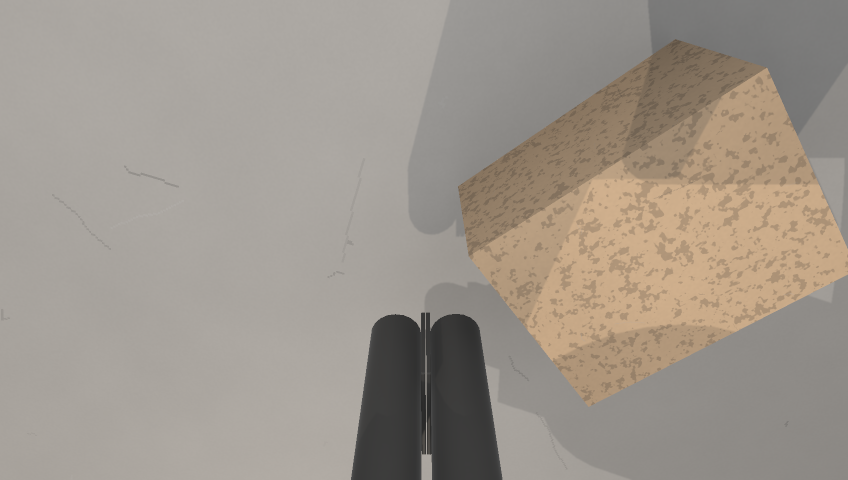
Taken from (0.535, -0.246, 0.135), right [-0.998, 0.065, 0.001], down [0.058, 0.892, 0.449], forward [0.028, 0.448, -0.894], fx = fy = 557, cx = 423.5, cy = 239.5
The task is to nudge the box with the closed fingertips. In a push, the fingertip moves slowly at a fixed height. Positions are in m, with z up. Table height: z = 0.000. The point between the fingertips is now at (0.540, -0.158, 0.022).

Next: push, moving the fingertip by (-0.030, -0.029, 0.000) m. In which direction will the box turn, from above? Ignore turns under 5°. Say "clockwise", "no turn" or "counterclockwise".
clockwise
